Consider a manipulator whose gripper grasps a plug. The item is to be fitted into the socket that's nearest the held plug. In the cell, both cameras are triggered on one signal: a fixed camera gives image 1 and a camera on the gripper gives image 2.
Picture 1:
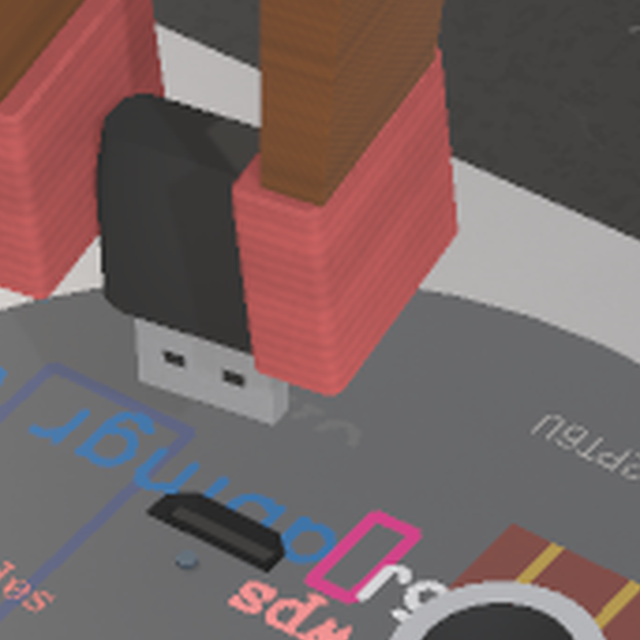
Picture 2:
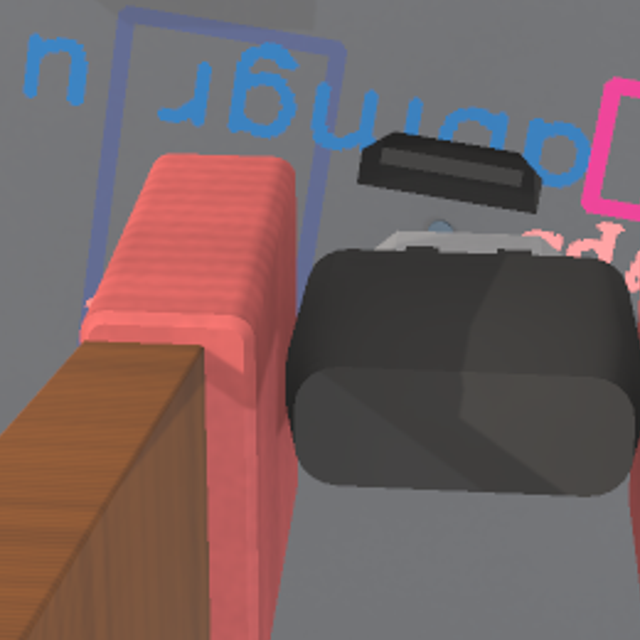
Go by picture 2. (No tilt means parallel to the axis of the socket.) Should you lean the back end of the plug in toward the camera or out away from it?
away

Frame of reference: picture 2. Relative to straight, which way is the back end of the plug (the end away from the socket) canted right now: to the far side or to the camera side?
Camera side
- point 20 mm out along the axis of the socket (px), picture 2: (446, 272)
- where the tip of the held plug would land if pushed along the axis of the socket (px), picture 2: (470, 171)
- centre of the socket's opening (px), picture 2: (451, 170)
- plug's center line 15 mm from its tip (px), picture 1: (211, 261)
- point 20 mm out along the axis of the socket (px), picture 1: (203, 371)
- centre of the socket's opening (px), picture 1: (221, 527)

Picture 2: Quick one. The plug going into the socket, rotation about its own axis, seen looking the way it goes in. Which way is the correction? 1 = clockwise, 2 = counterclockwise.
1

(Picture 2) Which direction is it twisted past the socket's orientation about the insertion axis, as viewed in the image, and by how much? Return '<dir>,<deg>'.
counterclockwise,8
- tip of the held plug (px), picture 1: (218, 390)

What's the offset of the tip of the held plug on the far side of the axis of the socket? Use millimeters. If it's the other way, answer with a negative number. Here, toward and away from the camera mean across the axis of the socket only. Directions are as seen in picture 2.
0.0
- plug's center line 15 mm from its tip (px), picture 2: (465, 340)
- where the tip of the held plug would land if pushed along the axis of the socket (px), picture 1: (235, 532)
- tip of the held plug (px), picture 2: (468, 263)
